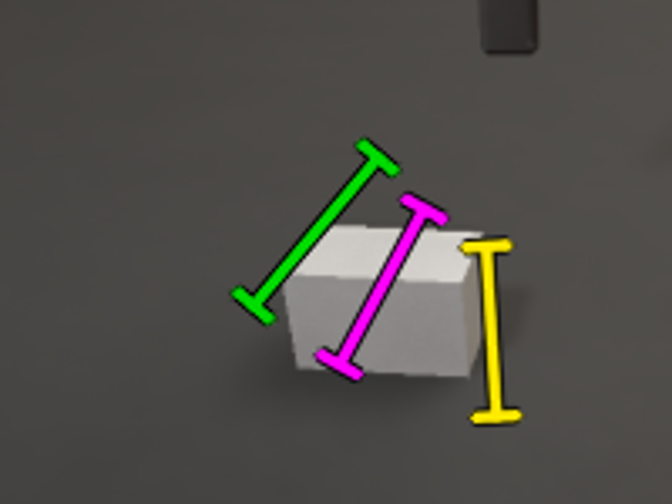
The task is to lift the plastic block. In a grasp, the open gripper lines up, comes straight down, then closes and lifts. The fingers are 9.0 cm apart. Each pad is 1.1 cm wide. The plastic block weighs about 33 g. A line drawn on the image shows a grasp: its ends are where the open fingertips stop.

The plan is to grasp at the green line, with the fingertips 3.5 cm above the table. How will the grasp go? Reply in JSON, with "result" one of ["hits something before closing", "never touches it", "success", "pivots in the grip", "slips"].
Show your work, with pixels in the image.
Open fingertips: (253, 305) and (378, 157)
Way in: clear.
Between the pads: nothing. They close 0.7 cm short of it.
Answer: {"result": "never touches it"}
